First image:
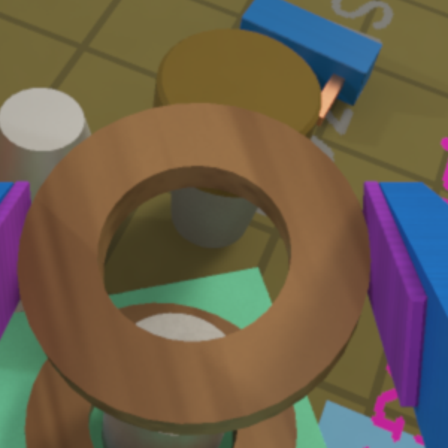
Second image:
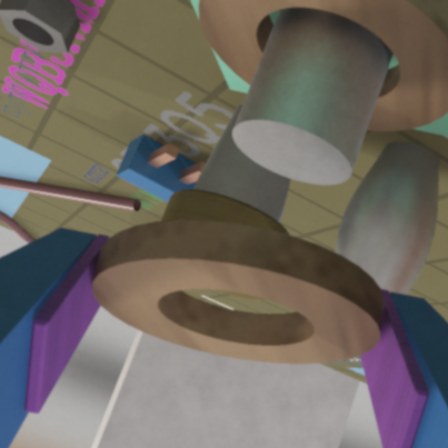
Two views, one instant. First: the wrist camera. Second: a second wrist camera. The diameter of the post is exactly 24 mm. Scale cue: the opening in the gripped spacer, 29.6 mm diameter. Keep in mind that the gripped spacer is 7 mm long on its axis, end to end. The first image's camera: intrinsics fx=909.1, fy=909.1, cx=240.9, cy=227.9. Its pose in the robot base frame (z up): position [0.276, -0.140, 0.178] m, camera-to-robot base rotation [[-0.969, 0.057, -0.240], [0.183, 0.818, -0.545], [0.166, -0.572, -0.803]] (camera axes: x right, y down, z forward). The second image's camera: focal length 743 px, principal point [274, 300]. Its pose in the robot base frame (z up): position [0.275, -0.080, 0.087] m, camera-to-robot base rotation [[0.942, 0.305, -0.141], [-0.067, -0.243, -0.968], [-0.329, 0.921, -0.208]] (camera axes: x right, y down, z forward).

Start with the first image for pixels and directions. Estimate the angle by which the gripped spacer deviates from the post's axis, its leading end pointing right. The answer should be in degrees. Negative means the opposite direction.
8
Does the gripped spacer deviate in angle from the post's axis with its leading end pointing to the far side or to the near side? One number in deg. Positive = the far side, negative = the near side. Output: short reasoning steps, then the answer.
Leading end at [196, 268]
10 mm back along its center line: [193, 240]
If it were straight, that would be at [204, 232]
The difference has a component of 9.6 px to the near side
At about 5.44 px/mm, that's 9.6 / 5.44 = 1.8 mm
Its tail end leans asin(1.8 / 10) = 10° that way, so its leading end points to the far side
=> 10
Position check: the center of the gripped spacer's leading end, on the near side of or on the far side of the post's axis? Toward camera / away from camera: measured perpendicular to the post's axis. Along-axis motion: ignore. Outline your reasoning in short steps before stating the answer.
The first image: leading end at [196, 268], post at [176, 371]
The second image: leading end at [242, 285], post at [291, 154]
Let g be the gap along the axis, d the offset away from the first image's camera, and s the offset to the right in the first image
s ≈ -0.7 mm
In the first image it looks 16.5 mm out along the axis: 0.45 g + 0.89 d = 16.5
In the second image it looks 26.1 mm out along the axis: 0.92 g + 0.38 d - 0.06 s = 26.1
Solving: g = 26.1 mm, d = 5.3 mm
=> Far side
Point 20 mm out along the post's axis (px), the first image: [189, 316]
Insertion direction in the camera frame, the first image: [-0.17, 0.57, 0.80]
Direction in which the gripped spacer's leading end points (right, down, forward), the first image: [0.00, 0.45, 0.89]
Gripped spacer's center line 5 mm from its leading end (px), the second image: [237, 310]
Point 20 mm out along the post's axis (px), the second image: [256, 249]
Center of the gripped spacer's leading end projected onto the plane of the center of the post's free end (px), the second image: [286, 164]
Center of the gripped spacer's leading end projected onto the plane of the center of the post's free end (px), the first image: [178, 344]
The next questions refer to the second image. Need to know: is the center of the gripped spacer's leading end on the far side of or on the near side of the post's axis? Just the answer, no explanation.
Far side
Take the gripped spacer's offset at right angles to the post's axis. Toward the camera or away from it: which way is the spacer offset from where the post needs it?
Away
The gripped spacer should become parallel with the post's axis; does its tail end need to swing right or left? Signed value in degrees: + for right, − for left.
-9
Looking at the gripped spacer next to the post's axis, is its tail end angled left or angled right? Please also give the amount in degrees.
Right, 9°
